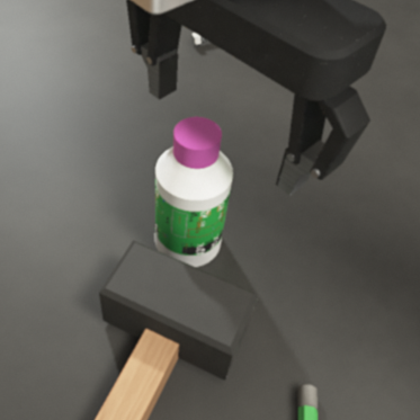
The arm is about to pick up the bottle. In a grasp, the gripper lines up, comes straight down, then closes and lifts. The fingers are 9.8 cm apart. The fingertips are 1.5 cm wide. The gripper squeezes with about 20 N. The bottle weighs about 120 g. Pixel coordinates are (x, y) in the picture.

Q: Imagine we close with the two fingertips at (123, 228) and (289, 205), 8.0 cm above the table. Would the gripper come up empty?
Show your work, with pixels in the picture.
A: Way in: clear.
Between the pads: nothing. They close 1.2 cm to the side of it.
Answer: Yes
